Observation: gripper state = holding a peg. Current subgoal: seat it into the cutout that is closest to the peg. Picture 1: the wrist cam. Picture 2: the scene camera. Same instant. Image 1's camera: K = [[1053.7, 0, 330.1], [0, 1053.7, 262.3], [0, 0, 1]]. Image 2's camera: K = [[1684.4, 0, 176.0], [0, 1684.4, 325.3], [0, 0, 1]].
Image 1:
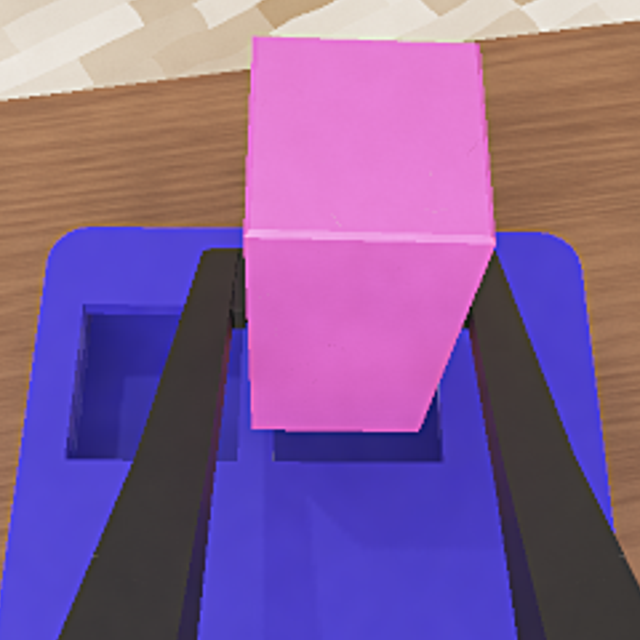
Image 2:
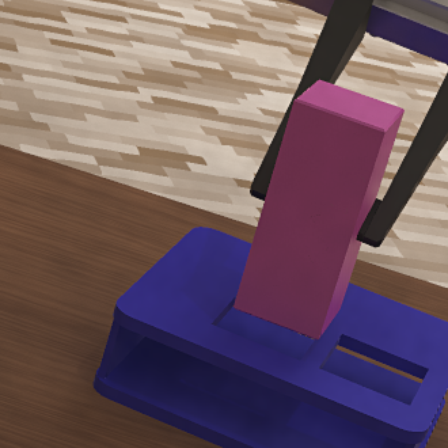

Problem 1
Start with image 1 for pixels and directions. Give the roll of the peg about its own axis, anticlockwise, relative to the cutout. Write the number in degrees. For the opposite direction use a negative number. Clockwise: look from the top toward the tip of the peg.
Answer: 0
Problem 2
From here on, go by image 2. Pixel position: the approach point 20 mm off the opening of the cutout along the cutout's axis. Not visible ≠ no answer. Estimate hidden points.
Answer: (284, 279)
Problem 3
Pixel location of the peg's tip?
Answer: (287, 310)
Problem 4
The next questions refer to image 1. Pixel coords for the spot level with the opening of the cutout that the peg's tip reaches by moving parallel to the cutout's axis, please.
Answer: (333, 372)
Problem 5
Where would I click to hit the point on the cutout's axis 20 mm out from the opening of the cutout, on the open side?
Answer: (361, 345)
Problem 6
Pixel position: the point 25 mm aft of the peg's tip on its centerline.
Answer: (342, 305)
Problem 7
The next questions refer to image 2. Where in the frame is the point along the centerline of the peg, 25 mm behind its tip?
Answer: (305, 250)
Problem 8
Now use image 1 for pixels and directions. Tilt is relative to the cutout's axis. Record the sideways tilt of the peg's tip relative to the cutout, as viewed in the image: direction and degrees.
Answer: Left, 2°
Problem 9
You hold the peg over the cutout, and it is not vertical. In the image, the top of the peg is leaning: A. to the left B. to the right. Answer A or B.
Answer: B
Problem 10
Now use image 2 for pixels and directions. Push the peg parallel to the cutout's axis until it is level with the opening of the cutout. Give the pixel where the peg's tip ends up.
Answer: (279, 332)
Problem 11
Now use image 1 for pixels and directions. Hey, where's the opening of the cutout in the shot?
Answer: (357, 381)
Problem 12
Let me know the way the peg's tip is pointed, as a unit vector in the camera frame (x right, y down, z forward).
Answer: [-0.05, 0.45, 0.89]
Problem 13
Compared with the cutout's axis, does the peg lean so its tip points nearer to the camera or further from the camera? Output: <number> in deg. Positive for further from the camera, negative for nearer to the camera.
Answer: +1
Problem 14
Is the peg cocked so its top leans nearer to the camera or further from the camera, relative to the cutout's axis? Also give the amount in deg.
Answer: Nearer, 1°
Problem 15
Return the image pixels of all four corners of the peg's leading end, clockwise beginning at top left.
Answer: (261, 284), (408, 287), (413, 429), (256, 426)
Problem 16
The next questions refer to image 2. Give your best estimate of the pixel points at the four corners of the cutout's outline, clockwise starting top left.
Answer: (239, 292), (324, 326), (300, 360), (211, 324)
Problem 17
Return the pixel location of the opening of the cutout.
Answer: (268, 325)
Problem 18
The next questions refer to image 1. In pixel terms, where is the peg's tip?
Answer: (335, 354)
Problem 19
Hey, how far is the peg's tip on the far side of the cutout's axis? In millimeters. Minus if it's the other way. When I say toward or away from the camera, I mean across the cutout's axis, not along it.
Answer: +1.7
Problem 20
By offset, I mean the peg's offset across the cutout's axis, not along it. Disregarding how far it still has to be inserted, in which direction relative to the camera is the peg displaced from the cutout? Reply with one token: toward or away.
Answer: away
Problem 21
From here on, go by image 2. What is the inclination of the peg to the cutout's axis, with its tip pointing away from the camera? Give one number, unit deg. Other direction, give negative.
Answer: -1
